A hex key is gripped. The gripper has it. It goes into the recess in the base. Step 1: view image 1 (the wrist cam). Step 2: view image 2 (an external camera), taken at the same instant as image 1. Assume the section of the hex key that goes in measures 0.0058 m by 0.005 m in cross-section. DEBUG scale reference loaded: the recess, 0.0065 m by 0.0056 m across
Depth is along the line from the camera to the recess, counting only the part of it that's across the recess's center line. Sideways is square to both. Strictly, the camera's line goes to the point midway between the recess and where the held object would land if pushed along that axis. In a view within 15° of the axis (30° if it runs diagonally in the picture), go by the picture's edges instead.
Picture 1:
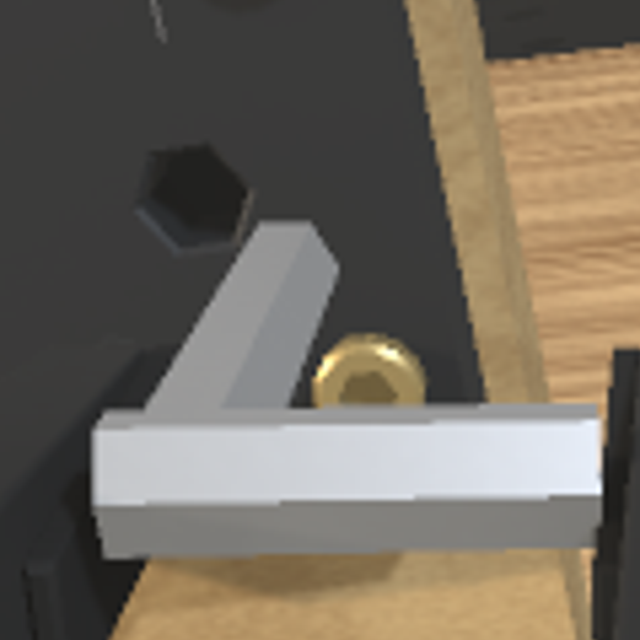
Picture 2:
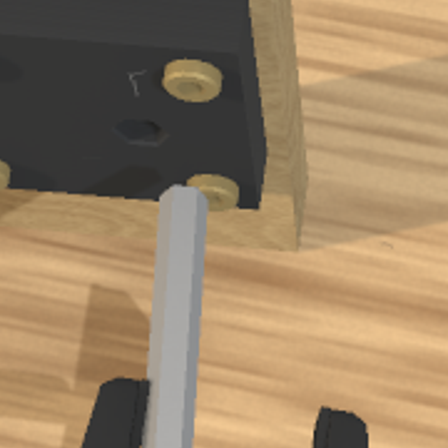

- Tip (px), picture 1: (288, 268)
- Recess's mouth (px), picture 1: (193, 200)
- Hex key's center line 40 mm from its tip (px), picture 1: (200, 445)
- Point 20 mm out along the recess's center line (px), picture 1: (120, 313)
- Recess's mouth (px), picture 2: (140, 132)
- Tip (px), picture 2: (184, 195)
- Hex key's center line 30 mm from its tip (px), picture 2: (169, 414)
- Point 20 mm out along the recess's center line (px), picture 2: (116, 282)
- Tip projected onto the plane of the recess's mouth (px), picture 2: (191, 148)
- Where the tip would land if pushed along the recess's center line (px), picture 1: (305, 234)

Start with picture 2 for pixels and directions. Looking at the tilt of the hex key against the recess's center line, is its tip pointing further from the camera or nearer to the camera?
Further

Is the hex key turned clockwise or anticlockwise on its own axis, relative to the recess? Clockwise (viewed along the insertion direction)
Clockwise

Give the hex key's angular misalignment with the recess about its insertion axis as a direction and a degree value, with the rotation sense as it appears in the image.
clockwise 9 deg

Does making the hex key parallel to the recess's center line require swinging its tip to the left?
No

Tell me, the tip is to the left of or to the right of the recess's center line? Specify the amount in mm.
Right, 6.4 mm

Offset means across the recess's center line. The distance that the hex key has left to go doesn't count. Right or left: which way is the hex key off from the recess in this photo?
It's off to the right.

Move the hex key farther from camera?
No

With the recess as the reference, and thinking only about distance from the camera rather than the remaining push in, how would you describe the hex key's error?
Further from the camera than the target
